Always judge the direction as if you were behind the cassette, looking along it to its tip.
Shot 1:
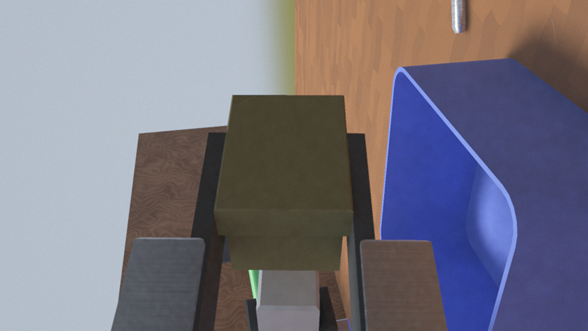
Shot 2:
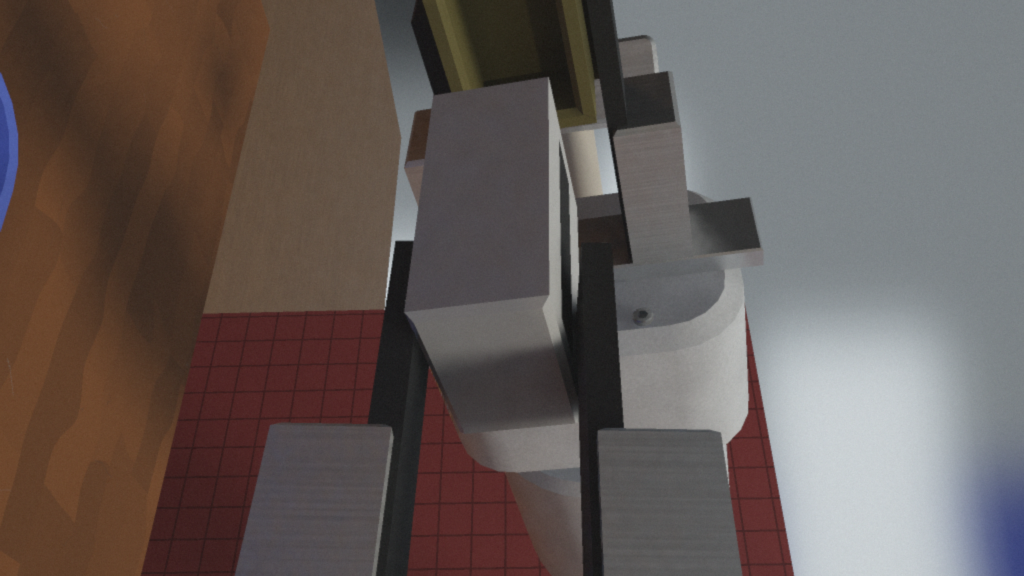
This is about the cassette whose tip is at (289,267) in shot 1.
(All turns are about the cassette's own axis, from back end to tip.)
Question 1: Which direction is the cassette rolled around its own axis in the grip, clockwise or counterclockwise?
Counterclockwise

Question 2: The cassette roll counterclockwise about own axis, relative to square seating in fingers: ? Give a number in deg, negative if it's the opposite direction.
+12
